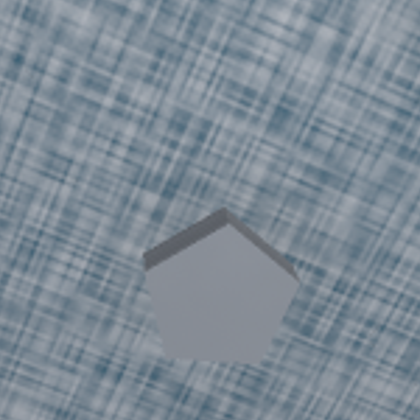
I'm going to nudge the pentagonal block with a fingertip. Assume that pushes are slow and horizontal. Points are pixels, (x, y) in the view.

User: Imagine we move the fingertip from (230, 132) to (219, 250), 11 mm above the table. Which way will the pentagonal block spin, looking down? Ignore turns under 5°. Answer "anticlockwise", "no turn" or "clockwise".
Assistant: no turn
